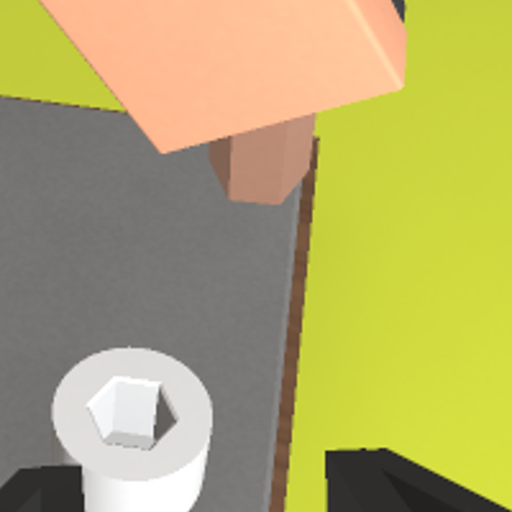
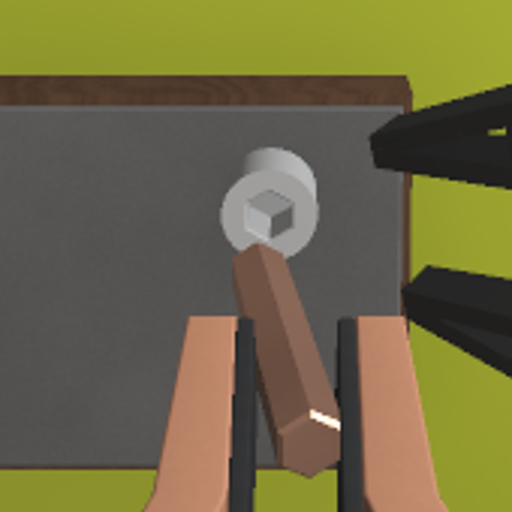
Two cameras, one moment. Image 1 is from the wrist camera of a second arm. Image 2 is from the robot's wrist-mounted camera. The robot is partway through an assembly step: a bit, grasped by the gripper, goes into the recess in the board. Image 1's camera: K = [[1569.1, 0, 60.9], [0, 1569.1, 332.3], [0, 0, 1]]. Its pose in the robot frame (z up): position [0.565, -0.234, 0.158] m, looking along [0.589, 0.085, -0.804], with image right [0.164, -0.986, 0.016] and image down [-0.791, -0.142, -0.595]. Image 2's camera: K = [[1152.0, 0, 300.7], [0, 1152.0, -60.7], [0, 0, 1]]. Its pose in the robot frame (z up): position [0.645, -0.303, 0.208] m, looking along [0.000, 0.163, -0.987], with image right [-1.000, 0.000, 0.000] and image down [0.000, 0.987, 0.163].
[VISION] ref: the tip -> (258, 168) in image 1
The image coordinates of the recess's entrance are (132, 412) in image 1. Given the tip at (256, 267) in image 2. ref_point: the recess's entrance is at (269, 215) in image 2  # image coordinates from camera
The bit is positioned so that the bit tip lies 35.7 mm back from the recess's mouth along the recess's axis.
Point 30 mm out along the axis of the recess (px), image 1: (151, 208)
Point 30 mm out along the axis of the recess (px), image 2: (263, 303)
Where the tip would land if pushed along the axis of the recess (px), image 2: (265, 168)
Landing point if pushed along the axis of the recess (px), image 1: (215, 419)
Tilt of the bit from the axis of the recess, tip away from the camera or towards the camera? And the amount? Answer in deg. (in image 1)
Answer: Away, 10.7°
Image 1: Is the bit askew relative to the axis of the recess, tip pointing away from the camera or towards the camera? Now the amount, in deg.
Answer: Away, 10.7°
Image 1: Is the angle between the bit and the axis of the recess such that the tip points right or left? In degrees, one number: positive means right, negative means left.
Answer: 3.4
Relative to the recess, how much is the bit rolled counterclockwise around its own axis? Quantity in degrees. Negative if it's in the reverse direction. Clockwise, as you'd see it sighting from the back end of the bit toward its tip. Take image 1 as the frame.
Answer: 0.0
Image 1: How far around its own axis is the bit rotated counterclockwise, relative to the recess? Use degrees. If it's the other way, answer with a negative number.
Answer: 0.0
